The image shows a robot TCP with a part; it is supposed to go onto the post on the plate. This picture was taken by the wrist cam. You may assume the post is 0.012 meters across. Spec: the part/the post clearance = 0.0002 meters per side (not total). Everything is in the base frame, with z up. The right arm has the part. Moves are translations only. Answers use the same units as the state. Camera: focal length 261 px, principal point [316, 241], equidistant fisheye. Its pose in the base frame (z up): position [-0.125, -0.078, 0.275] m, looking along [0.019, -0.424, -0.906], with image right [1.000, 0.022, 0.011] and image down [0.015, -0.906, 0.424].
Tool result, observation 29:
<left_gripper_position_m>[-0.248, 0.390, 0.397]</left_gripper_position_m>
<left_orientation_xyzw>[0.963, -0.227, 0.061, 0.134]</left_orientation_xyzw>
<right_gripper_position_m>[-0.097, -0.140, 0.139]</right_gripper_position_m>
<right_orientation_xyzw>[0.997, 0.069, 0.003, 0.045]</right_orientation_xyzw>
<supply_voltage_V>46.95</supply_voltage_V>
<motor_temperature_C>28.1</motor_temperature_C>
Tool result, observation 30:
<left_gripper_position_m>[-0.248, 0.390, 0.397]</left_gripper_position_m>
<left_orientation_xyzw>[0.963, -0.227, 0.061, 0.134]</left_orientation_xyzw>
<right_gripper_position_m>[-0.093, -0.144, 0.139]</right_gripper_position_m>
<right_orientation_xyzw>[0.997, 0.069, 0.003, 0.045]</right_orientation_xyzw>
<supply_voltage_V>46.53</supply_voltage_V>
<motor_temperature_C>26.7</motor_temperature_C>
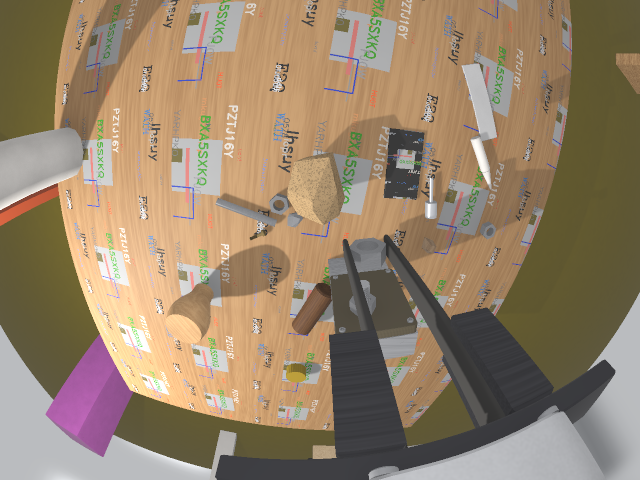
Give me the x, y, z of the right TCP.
[-0.093, -0.144, 0.139]
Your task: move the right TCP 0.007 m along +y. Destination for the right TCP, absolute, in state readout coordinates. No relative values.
[-0.093, -0.137, 0.139]
